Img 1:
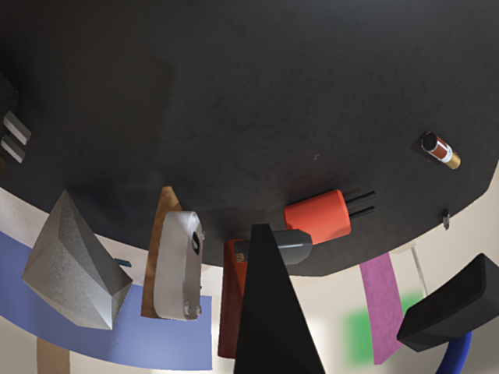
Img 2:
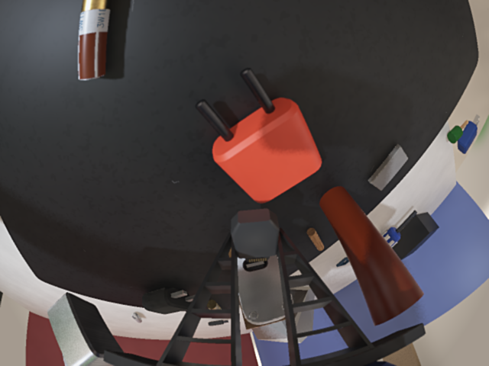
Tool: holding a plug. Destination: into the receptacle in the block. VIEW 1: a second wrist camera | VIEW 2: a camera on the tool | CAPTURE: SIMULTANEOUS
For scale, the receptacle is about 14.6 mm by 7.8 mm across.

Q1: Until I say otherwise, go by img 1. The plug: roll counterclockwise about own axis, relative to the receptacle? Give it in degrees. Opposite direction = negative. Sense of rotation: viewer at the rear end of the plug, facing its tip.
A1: -10.5
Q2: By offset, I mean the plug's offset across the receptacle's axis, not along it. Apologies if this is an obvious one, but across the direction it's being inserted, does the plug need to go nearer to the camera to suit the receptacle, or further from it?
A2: further
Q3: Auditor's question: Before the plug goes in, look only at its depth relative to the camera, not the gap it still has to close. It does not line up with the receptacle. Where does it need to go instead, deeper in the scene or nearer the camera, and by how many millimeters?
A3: Deeper in the scene, 1.5 mm
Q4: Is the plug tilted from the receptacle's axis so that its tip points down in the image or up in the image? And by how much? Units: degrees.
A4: down, 1.4°
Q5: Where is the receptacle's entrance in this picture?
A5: (196, 243)
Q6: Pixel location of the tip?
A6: (235, 251)
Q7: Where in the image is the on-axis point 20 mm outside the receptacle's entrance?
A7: (235, 243)
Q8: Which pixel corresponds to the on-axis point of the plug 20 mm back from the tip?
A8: (276, 249)
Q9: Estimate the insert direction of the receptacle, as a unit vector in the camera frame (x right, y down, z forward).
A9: [-1.00, 0.03, -0.03]
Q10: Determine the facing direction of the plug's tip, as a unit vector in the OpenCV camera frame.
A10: [-1.00, 0.06, 0.00]
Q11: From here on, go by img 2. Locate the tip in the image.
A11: (257, 256)
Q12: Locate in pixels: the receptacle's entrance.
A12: (255, 263)
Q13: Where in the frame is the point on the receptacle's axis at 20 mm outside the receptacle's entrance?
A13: (255, 249)
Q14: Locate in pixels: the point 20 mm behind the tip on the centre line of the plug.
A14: (255, 237)
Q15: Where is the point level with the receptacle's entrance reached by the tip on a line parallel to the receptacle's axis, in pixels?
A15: (256, 269)
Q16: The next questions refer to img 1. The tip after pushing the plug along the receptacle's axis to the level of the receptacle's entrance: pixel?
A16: (195, 251)
